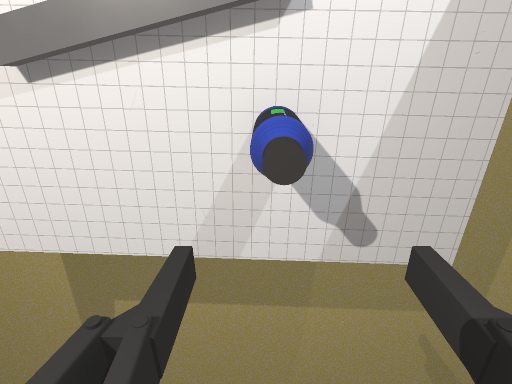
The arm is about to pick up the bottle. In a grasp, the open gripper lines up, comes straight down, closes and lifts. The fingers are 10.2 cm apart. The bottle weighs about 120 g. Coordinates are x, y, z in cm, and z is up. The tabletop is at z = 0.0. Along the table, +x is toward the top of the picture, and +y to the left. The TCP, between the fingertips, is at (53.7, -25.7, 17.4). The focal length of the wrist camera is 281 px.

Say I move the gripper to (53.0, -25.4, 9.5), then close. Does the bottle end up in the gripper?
No

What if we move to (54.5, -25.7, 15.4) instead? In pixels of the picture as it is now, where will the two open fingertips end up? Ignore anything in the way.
(201, 229) and (394, 228)

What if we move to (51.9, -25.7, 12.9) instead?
(212, 244) and (369, 244)

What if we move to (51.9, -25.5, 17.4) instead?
(193, 292) and (395, 294)
